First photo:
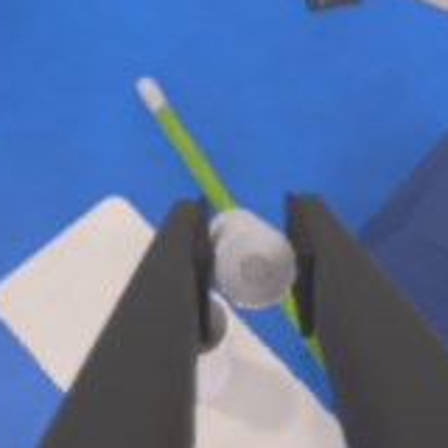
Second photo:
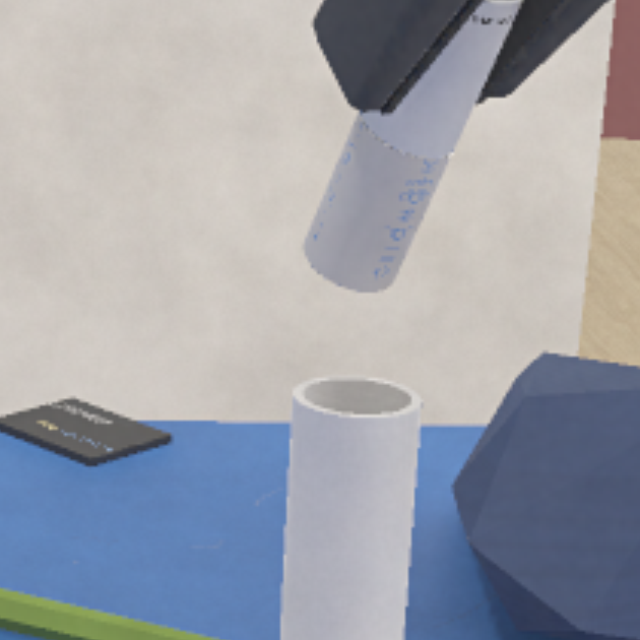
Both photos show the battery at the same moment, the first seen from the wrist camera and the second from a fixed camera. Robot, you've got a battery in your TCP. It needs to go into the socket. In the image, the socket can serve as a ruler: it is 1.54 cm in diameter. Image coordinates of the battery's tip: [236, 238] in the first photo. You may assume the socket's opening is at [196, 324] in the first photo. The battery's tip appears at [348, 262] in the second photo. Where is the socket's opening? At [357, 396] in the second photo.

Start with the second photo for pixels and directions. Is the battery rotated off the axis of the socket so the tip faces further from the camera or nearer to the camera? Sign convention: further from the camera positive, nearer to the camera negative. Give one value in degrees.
20
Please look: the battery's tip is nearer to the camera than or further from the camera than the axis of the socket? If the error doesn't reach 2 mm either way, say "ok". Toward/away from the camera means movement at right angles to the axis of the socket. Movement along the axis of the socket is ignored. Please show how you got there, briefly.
The second photo: tip at [348, 262], socket at [357, 396]
The first photo: tip at [236, 238], socket at [196, 324]
Let g be the gap along the axis, d the offset away from the second photo's camera, and s the offset to the right in the second photo
s ≈ -2.4 mm
In the second photo it looks 19.3 mm out along the axis: 0.95 g + 0.32 d = 19.3
In the first photo it looks 11.7 mm across the axis (right is positive): 0.7 d + 0.72 s = 11.7
Solving: g = 13.9 mm, d = 19.2 mm
Answer: further
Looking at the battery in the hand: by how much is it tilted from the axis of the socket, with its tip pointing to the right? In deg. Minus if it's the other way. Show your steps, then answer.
Tip at [348, 262]
30 mm back along its center line: [422, 94]
If it were straight, that would be at [361, 54]
The difference has a component of 62.5 px to the right
At about 7.2 px/mm, that's 62.5 / 7.2 = 8.7 mm
Its back end leans asin(8.7 / 30) = 17° that way, so its tip points to the left
Answer: -17
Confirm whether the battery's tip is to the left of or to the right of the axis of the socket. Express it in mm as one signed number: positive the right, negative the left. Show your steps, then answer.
Tip at [348, 262], socket at [357, 396]
Gap along the axis ≈ 13.9 mm
Pushed straight in, it lands at [343, 353]
Its miss has a component of 16.9 px to the left
Scale that way ≈ 6.93 px/mm
Offset = 16.9 / 6.93 = 2.4 mm
Answer: -2.4
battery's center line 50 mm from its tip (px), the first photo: [254, 267]
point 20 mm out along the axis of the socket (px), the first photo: [193, 302]
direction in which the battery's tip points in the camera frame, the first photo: [-0.13, 0.00, 0.99]
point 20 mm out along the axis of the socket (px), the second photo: [366, 257]
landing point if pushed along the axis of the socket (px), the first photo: [234, 257]
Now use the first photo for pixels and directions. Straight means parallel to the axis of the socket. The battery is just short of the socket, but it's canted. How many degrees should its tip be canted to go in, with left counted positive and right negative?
-2°
